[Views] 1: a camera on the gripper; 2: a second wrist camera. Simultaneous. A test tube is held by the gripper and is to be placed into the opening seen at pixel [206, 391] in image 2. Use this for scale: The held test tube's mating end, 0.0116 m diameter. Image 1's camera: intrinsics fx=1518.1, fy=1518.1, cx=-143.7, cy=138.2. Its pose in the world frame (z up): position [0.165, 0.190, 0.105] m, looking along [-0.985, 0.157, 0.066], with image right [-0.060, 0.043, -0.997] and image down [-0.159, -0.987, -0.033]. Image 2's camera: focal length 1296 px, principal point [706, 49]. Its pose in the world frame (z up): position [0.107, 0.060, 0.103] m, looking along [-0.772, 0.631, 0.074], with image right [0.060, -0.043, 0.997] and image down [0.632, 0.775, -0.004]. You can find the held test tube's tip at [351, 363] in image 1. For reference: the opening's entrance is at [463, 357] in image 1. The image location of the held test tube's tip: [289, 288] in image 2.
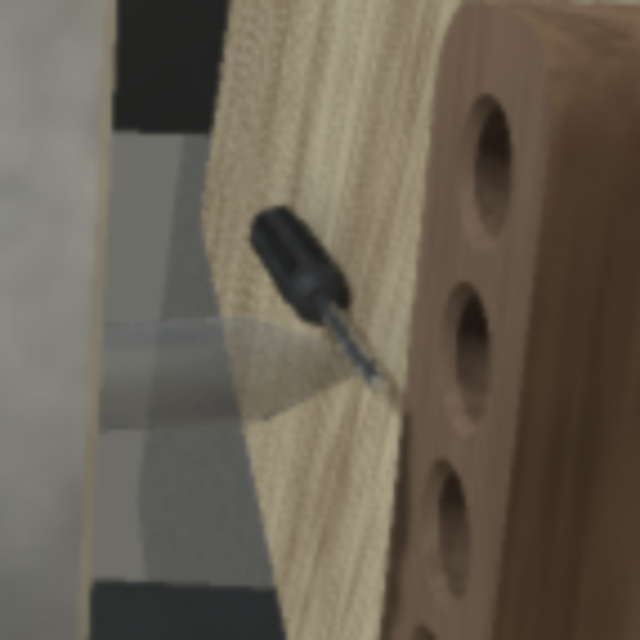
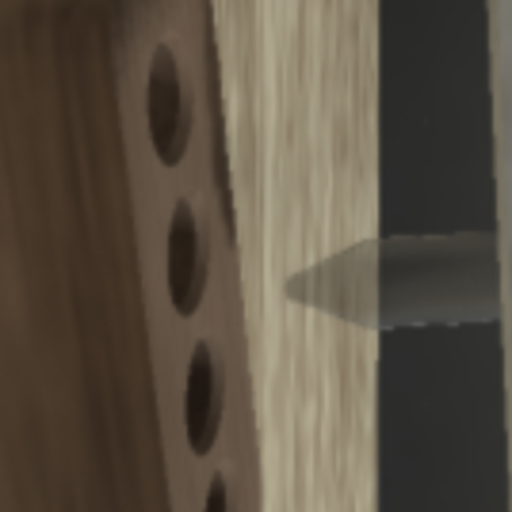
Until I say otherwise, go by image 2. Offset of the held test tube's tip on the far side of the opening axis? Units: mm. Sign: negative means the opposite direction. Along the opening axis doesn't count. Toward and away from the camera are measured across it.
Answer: 9.3
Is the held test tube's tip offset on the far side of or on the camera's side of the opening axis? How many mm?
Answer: far side, 9.3 mm
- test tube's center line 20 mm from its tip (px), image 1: [170, 373]
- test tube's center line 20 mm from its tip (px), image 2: [440, 279]
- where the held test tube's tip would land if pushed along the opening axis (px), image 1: [416, 366]
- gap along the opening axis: 7.1 mm
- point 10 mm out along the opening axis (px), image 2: [289, 389]
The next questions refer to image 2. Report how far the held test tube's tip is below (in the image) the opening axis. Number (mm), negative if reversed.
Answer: -12.7
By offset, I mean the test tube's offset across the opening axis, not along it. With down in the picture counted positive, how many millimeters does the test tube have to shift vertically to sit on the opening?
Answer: 12.7 mm
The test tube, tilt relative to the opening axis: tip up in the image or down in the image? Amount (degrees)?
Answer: down, 2 degrees
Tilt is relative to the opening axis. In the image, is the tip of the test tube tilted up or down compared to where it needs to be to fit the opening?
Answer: down
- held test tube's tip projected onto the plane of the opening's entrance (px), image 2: [233, 289]
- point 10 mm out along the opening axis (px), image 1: [362, 353]
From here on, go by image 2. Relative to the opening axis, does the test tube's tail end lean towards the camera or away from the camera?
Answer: towards
